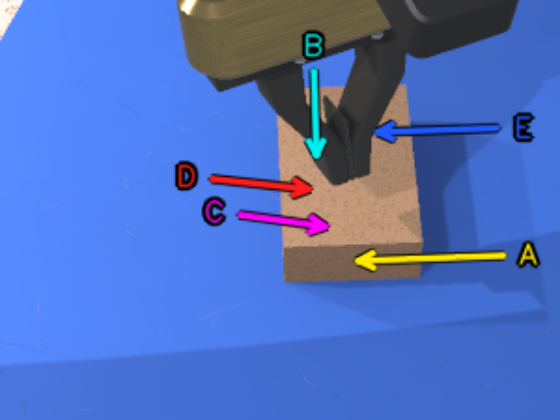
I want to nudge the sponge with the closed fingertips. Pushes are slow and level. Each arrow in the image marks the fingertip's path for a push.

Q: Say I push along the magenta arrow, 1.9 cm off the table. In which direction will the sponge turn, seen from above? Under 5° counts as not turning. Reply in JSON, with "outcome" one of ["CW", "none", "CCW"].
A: {"outcome": "CCW"}
